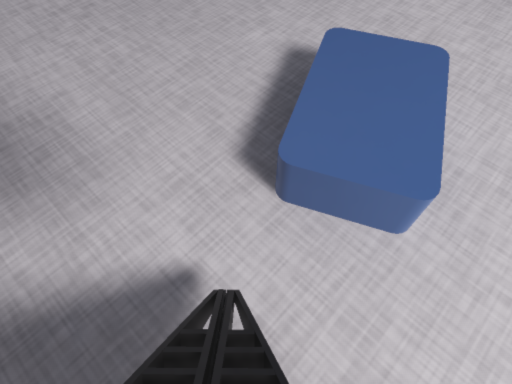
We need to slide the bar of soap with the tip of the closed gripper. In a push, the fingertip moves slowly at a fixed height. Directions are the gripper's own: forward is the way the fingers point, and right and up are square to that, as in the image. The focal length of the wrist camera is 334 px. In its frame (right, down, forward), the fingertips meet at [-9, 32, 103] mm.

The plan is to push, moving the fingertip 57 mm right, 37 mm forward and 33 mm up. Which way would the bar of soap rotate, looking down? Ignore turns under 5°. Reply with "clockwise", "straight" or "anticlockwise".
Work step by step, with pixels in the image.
The push goes from [226, 295] to [381, 167].
In the image, it goes mostly right.
The center of mass is at [364, 119]. Projected to the push's height, it's at [369, 105].
The push's line passes below the center of mass.
Pushing right, below the center of mass, turns it counterclockwise.
Answer: anticlockwise

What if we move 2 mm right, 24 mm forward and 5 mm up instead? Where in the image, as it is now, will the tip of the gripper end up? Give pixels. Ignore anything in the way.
[236, 246]

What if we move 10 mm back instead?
[223, 316]
